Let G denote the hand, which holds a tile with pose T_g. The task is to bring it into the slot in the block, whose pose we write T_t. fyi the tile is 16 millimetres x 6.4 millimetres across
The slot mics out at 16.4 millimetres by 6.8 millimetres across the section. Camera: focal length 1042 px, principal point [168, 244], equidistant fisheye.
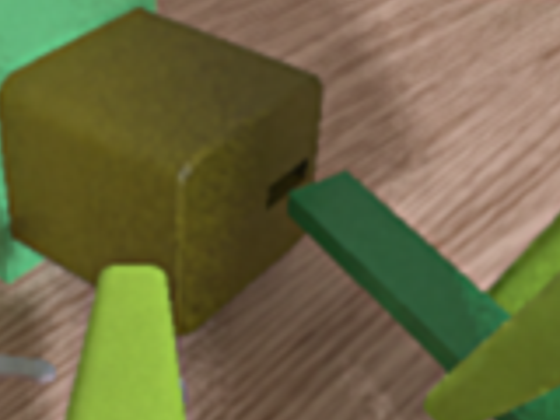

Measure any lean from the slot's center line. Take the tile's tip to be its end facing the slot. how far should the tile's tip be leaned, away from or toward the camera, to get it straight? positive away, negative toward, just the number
-17°

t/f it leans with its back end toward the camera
true

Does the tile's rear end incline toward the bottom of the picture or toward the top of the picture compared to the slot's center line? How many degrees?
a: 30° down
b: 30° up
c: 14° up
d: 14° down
d

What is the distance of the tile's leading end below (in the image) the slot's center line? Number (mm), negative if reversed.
-1.1

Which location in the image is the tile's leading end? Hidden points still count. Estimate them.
[316, 191]

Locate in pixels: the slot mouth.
[287, 183]

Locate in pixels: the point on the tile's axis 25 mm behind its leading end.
[383, 253]

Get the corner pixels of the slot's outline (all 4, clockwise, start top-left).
[267, 187], [308, 156], [306, 179], [265, 211]

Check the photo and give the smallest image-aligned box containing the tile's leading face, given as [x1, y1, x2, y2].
[287, 169, 346, 214]

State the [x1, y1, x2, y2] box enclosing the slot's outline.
[265, 156, 308, 211]

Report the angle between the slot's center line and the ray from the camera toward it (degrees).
64

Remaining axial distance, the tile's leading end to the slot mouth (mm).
8.0 mm

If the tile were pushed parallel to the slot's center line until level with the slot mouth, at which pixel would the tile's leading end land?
[288, 178]

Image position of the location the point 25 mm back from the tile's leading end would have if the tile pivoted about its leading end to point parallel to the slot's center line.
[411, 236]

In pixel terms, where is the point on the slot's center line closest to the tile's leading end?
[316, 196]
